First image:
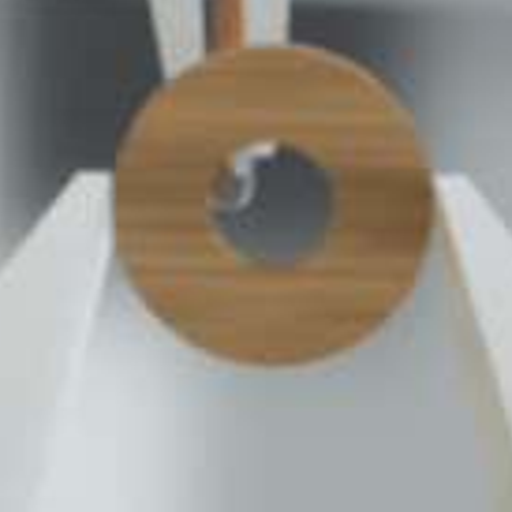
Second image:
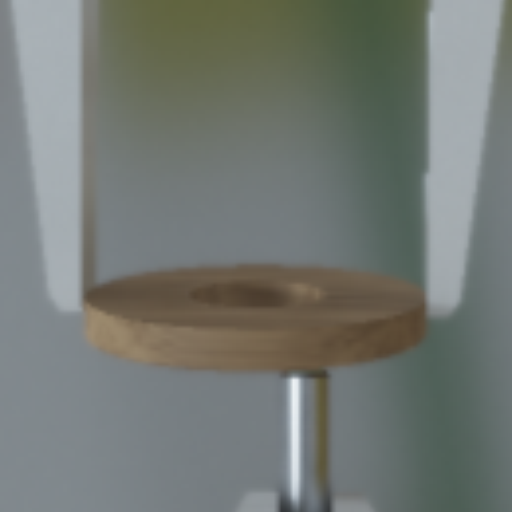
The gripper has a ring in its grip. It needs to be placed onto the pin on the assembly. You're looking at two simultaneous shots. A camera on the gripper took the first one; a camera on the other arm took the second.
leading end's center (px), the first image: [271, 199]
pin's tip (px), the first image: [227, 188]
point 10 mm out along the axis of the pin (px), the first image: [225, 217]
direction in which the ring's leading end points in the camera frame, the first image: [0.02, -0.05, 1.00]
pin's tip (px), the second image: [305, 369]
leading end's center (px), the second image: [256, 332]
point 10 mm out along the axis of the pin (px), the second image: [305, 280]
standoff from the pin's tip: 4.1 mm
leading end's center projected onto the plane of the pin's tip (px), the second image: [256, 369]
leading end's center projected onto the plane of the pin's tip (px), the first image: [271, 187]
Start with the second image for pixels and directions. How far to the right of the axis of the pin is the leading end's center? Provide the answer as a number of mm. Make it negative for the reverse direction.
-5.4
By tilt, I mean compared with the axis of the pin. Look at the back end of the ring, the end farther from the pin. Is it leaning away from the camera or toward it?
Toward it
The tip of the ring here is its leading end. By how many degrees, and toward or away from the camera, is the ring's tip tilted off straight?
7 degrees, away from the camera.
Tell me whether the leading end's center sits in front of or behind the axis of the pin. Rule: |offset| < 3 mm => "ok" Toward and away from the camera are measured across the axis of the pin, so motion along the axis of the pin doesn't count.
ok
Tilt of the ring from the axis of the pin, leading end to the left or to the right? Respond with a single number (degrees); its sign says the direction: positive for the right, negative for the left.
0
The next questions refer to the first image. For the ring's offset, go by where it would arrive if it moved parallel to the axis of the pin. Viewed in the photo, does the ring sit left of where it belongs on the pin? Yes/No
No
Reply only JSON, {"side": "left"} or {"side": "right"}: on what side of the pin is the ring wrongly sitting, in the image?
{"side": "right"}
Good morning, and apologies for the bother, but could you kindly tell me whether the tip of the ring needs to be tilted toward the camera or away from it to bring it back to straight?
Toward
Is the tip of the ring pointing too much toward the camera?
No
